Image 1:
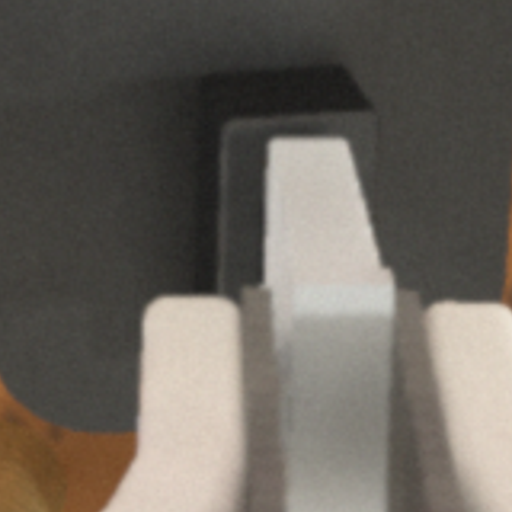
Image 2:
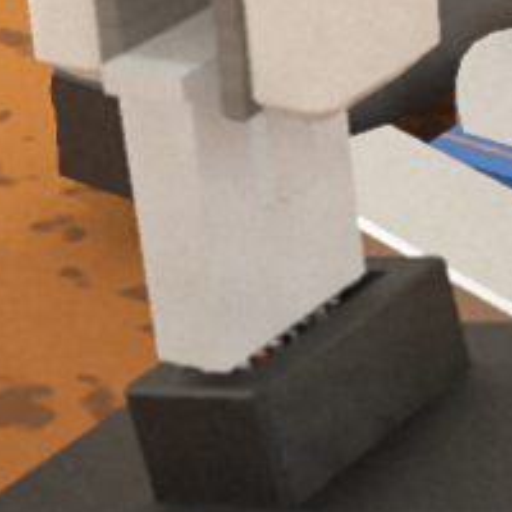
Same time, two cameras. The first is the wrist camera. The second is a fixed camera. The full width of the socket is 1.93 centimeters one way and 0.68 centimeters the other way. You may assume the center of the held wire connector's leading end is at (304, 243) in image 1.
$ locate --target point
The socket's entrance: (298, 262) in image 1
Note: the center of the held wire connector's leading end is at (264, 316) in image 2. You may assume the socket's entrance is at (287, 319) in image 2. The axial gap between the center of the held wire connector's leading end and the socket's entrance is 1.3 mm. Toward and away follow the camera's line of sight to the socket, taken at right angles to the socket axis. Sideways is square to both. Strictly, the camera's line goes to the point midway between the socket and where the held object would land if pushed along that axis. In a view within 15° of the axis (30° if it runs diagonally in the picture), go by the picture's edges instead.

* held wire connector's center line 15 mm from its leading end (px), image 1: (325, 347)
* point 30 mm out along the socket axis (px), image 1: (412, 492)
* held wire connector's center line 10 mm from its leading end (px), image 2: (248, 195)
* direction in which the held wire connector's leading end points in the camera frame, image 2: [0.10, 0.91, 0.40]
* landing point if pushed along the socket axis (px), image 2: (268, 331)
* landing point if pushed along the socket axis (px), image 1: (300, 236)

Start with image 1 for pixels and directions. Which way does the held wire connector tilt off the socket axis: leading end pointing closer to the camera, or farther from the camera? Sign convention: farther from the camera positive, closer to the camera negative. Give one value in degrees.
4

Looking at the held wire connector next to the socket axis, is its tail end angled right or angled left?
left

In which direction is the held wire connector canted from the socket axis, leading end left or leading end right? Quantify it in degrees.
8° right

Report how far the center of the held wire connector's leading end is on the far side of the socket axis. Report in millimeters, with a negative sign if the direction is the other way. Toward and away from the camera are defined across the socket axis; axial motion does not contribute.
-2.1

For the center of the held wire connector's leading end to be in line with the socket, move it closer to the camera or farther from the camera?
farther

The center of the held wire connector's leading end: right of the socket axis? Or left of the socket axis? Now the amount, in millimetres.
1.1 mm right

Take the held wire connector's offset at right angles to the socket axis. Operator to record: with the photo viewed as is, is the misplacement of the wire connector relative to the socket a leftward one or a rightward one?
Rightward

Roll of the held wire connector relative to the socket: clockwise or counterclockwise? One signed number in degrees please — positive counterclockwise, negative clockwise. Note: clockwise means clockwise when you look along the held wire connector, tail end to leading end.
0

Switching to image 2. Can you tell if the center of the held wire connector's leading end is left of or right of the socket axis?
left

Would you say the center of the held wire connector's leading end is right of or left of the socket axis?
left
